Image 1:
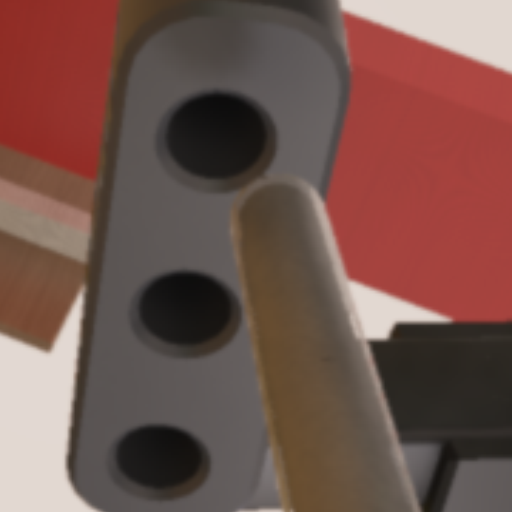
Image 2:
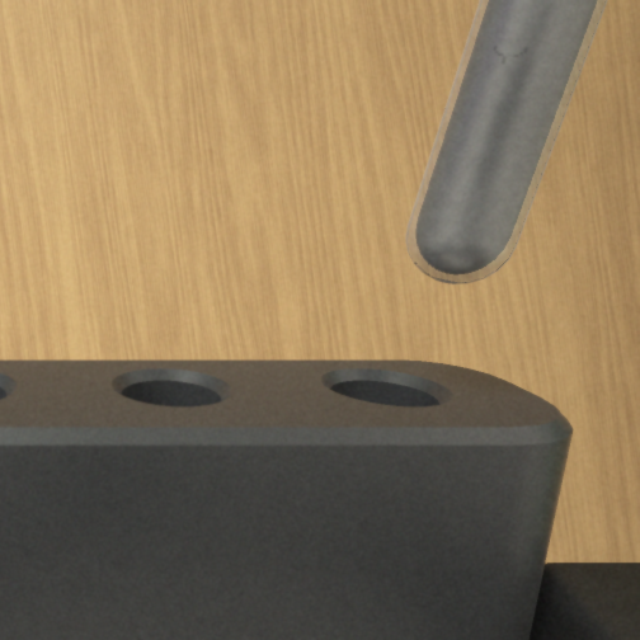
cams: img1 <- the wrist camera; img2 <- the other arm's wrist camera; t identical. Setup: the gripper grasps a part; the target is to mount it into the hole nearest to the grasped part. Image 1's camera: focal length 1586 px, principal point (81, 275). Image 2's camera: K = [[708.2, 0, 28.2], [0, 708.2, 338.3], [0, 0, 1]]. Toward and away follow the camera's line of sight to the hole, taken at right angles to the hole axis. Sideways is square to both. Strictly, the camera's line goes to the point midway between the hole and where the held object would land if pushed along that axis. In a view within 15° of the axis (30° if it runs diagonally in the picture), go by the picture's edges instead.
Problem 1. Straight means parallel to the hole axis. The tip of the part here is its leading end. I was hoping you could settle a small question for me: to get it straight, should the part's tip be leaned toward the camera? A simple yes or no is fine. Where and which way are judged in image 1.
Yes

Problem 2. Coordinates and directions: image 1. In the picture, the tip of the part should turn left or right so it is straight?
right

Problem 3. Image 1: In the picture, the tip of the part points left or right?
left

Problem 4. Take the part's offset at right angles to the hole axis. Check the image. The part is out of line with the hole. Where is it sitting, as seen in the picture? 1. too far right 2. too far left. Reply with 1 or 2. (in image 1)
1

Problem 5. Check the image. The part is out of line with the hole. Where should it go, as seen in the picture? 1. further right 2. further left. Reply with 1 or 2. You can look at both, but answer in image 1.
2
